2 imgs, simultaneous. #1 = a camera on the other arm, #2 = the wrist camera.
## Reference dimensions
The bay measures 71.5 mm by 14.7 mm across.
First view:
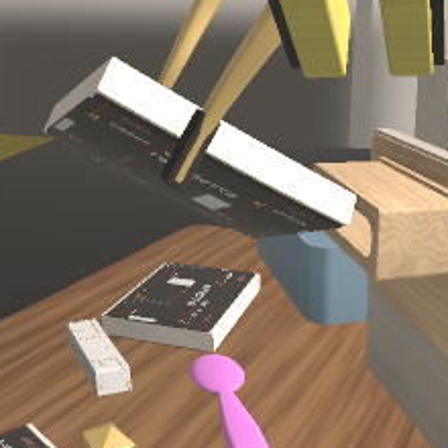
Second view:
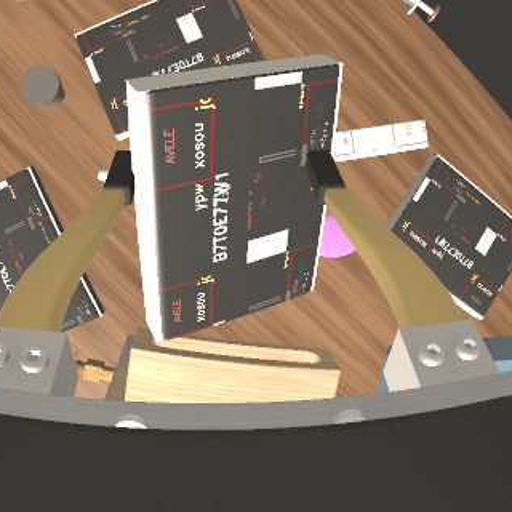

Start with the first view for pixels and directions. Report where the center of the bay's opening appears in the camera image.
(340, 215)
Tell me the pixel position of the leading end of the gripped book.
(297, 218)
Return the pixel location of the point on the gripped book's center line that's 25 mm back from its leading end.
(245, 192)
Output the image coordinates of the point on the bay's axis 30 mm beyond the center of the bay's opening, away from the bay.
(267, 219)
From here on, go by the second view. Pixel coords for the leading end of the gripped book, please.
(234, 306)
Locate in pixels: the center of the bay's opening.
(236, 350)
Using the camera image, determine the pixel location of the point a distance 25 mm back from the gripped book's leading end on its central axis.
(236, 259)
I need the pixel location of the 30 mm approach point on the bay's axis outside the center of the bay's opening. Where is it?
(248, 281)
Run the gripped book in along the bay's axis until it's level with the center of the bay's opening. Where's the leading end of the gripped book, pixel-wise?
(227, 349)
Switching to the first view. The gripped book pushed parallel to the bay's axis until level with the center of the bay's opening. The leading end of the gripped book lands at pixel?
(343, 216)
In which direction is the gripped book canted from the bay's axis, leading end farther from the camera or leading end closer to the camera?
farther
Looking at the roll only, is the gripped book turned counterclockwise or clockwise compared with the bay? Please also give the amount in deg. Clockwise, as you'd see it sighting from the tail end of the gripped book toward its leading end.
24° counterclockwise
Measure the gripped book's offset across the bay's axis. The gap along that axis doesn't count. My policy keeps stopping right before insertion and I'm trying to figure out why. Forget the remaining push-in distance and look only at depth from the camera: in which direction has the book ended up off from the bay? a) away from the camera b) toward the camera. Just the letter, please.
b
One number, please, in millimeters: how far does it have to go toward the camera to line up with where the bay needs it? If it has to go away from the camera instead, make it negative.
-3.9 mm
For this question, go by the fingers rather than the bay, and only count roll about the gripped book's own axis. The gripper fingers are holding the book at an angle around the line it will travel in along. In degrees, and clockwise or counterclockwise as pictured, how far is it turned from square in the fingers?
24 degrees, counterclockwise
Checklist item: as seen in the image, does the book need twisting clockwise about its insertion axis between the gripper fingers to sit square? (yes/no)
Yes
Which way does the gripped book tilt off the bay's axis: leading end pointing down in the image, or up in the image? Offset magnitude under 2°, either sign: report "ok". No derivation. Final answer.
down
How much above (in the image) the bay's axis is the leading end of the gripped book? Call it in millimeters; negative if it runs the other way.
-0.4
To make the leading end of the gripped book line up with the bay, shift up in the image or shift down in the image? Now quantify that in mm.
0.4 mm up
